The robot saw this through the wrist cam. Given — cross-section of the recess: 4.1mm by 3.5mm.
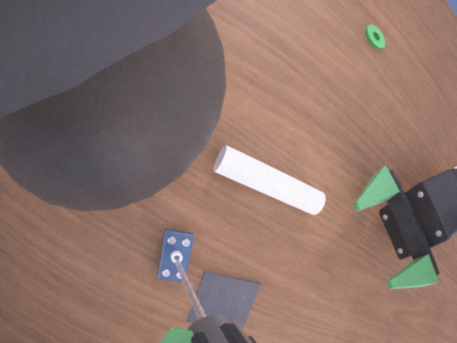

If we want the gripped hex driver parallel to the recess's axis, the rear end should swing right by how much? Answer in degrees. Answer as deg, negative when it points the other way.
-1
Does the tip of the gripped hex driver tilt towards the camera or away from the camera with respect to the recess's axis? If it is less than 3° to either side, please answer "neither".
neither
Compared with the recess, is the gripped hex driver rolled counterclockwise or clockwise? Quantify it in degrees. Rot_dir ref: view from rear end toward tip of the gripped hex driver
Unclear from this view: probably between 24° clockwise and 24° counterclockwise. I'd look again from closer, or from another side.
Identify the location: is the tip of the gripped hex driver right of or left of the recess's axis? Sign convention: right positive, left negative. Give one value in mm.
-0.5
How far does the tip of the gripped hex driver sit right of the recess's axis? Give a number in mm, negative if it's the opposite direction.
-0.5
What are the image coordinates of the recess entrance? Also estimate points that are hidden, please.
(176, 258)
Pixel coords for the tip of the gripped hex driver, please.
(177, 261)
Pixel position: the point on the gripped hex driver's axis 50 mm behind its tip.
(193, 298)
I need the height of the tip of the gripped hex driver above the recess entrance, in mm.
5.8 mm
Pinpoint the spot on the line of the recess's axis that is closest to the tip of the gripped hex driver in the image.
(178, 260)
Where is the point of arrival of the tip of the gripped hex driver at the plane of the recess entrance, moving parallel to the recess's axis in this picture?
(176, 258)
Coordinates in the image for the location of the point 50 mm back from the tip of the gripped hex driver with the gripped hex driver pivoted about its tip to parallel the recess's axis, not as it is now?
(191, 297)
